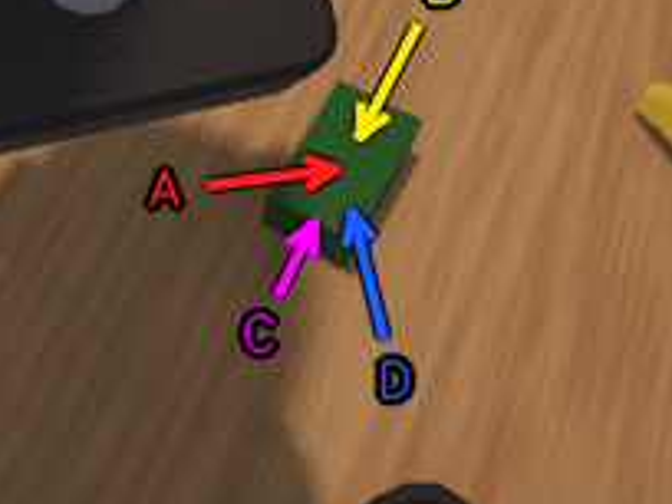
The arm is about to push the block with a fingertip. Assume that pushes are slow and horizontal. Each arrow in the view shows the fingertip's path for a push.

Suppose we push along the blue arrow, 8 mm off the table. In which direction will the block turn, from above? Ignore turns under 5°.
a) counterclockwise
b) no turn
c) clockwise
c
